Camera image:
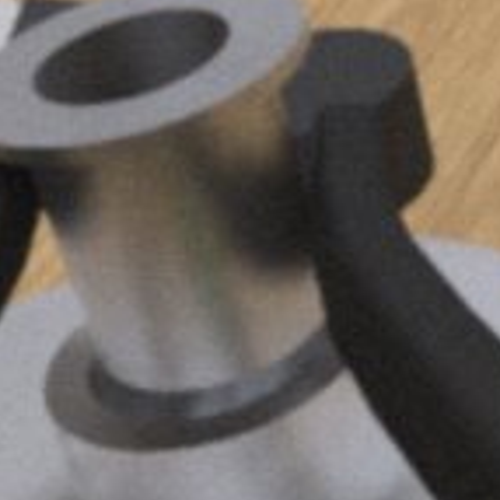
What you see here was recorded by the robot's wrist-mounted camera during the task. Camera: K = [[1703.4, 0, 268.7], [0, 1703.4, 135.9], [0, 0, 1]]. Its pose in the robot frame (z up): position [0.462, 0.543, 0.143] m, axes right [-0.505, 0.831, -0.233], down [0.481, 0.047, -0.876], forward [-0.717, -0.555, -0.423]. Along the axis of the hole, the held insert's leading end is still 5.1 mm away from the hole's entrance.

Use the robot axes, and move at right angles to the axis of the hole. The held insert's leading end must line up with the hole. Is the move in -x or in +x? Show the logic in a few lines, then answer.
Move right ≈ -1.8 mm, along [-0.67, 0.74, 0.00]
Move away from the camera ≈ 2.7 mm, along [-0.74, -0.67, 0.00]
x: -1.8 × -0.67 + 2.7 × -0.74 = -0.8 mm
Answer: -x
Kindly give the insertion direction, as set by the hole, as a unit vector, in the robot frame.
[0.00, 0.00, -1.00]
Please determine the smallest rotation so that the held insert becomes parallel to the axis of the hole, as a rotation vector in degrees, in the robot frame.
[0, -2, 0]
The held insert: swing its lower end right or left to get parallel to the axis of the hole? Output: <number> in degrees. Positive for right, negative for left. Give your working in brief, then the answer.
Lower end at [213, 313]
30 mm back along its center line: [131, 55]
If it were straight, that would be at [135, 50]
The difference has a component of 5.4 px left
At about 10.59 px/mm, that's 5.4 / 10.59 = 0.5 mm
Its upper end leans asin(0.5 / 30) = 1° that way, so its lower end points right
Answer: -1
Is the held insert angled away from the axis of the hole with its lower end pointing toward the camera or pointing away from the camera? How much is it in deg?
away, 2°
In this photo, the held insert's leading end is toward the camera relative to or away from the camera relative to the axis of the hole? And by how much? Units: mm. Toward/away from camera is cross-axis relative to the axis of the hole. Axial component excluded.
toward, 2.7 mm
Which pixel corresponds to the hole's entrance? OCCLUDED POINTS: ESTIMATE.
[204, 346]
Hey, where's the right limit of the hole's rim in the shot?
[320, 311]
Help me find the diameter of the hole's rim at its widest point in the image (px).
243 px
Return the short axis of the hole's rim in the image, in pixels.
126 px
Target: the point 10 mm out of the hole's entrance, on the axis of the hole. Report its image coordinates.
[180, 266]
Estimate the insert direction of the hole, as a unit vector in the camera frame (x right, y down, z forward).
[0.23, 0.88, 0.42]
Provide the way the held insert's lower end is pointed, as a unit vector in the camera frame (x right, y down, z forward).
[0.24, 0.86, 0.45]
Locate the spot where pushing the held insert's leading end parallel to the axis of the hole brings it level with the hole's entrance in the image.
[225, 354]
